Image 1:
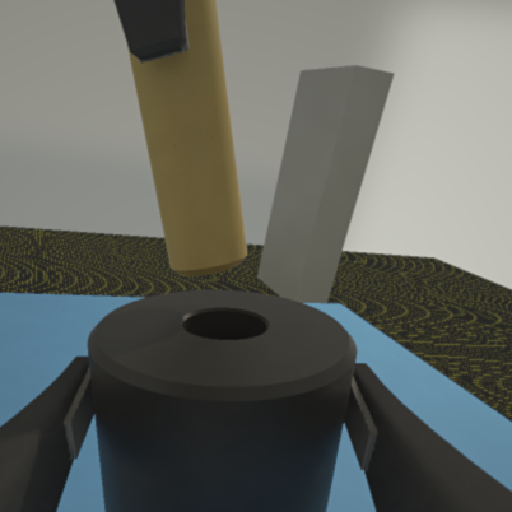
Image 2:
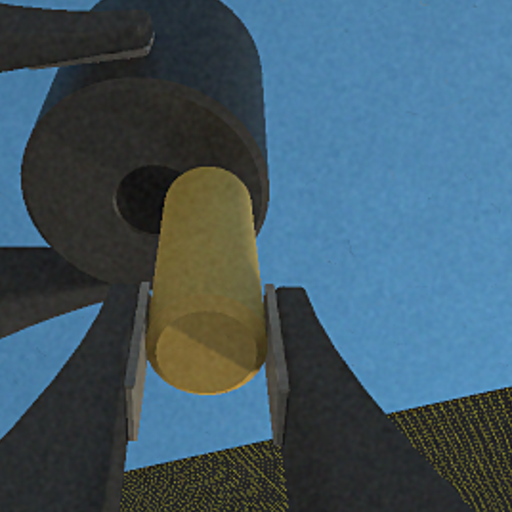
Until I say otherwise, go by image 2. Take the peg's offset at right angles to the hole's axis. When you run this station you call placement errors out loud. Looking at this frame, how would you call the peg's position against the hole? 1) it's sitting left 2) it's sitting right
2

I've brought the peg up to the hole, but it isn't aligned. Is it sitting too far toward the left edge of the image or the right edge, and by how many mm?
The right edge, 13 mm

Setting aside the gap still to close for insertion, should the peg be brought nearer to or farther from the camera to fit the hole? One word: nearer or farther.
farther

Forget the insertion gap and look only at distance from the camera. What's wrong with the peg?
Too close to the camera.

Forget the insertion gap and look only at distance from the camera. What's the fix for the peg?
Move it away from the camera.

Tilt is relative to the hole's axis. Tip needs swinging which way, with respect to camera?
Toward the camera.
